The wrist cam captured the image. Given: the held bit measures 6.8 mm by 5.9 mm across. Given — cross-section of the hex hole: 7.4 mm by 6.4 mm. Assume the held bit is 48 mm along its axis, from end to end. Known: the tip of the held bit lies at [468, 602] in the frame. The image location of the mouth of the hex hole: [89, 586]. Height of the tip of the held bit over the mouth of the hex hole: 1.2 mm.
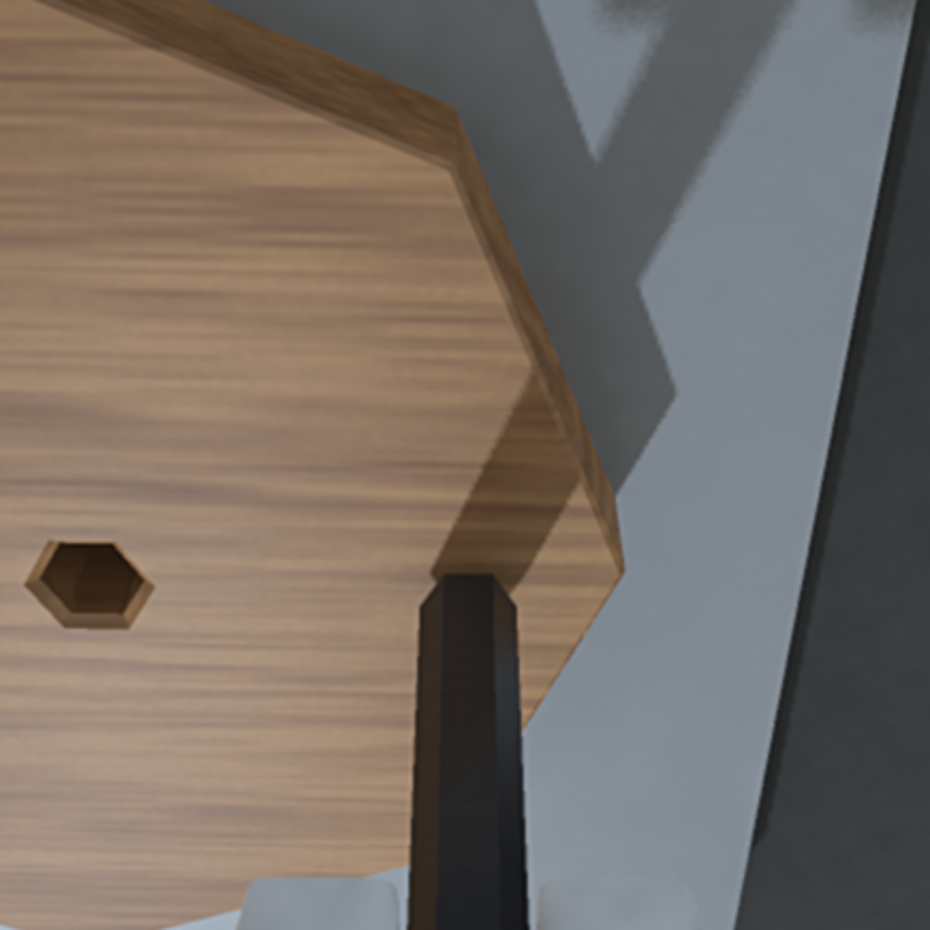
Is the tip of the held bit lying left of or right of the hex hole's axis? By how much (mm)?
26.1 mm right
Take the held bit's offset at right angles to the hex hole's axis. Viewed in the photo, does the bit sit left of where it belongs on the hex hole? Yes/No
No
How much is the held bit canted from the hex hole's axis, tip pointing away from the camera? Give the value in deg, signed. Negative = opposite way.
-1
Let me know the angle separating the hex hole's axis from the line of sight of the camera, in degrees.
42
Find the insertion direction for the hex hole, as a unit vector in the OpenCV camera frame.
[0.00, -0.58, 0.82]
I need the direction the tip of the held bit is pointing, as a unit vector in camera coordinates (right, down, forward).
[0.00, -0.60, 0.80]
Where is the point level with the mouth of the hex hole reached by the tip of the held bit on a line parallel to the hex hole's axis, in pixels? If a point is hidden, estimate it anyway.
[468, 591]
